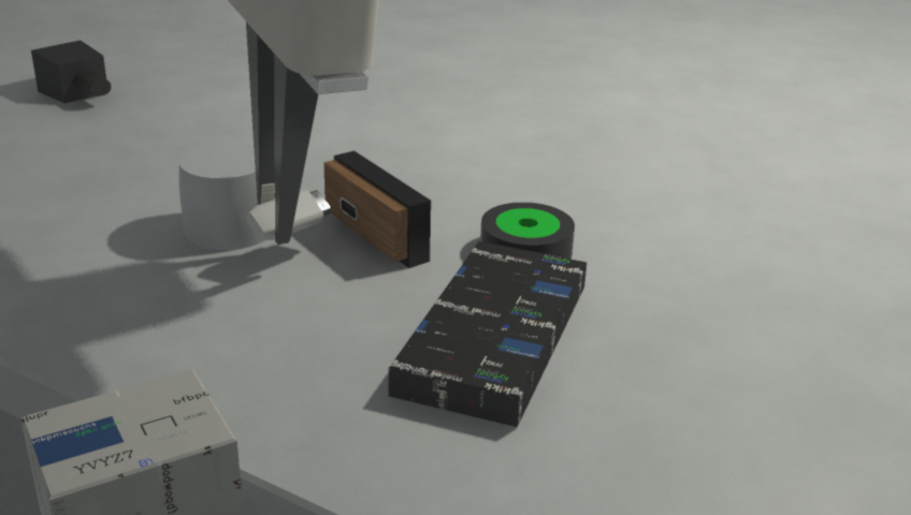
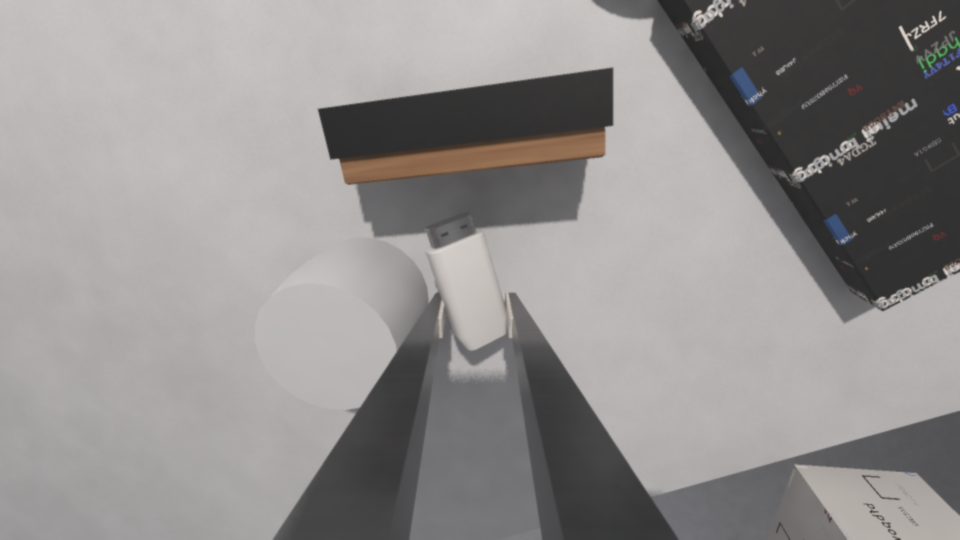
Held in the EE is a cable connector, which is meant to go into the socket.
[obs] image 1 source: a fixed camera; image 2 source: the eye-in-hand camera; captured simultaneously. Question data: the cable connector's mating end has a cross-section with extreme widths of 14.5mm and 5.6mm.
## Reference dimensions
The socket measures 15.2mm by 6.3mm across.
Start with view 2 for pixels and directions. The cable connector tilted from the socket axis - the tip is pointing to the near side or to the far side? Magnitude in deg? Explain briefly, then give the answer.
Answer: Tip at (447, 220)
30 mm back along its center line: (475, 308)
If it were straight, that would be at (461, 309)
The difference has a component of 2.0 px to the near side
At about 1.42 px/mm, that's 2.0 / 1.42 = 1.4 mm
Its rear end leans asin(1.4 / 30) = 3° that way, so its tip points to the far side
Answer: 3° to the far side
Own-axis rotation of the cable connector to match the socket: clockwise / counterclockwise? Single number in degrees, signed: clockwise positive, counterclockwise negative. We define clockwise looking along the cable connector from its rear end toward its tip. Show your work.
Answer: Across its tip, its midline runs from (425, 228) to (469, 211)
Matched to the socket, that would run from (425, 226) to (471, 214)
So it's rolled about 33° clockwise
Answer: -33
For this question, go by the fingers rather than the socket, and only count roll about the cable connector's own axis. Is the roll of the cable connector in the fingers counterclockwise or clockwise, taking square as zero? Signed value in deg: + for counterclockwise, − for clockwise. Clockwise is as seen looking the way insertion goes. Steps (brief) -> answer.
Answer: Across its tip, its midline runs from (425, 228) to (469, 211)
Square in the fingers, that would run from (424, 226) to (471, 213)
So it's rolled about 26° clockwise
Answer: -26
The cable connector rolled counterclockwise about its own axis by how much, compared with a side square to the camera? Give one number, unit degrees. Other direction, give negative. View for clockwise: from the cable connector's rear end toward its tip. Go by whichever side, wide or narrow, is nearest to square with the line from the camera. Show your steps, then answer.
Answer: Across its tip, its midline runs from (425, 228) to (469, 211)
Square to the camera, that would run from (424, 227) to (471, 212)
So it's rolled about 18° clockwise
Answer: -18
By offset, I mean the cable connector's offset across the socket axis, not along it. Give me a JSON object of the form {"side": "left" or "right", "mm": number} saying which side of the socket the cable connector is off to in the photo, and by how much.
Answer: {"side": "left", "mm": 2.0}
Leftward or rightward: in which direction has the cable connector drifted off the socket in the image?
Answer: Leftward
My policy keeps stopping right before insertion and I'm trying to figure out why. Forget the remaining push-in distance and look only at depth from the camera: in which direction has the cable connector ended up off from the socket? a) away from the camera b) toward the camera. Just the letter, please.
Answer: b
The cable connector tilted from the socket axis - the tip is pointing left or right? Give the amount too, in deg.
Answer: 9° left
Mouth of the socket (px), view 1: (348, 208)
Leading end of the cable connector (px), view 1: (322, 202)
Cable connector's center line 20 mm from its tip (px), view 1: (290, 213)
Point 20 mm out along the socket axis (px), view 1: (314, 218)
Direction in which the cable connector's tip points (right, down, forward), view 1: [0.70, -0.31, 0.64]
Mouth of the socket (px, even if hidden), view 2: (446, 165)
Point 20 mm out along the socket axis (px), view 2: (455, 229)
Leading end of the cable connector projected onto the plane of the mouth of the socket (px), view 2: (440, 170)
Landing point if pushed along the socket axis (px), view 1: (347, 195)
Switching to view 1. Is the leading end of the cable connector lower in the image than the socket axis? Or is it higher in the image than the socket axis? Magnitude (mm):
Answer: 6.7 mm higher
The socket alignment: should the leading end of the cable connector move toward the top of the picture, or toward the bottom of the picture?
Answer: Down
